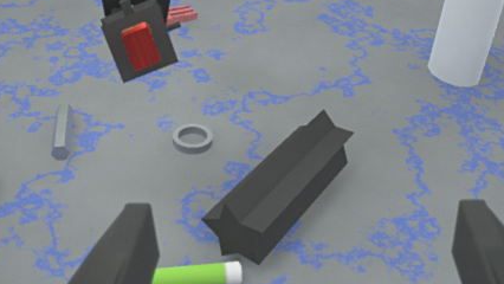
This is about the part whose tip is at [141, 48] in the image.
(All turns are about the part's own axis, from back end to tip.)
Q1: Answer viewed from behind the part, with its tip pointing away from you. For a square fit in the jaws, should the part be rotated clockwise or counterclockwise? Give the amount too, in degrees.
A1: 18° counterclockwise
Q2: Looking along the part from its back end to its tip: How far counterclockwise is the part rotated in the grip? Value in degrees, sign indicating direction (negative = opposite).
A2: -18
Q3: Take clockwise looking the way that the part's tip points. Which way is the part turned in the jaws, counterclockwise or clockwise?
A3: Clockwise
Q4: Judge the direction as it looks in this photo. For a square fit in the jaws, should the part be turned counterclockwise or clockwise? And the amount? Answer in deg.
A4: 18° clockwise
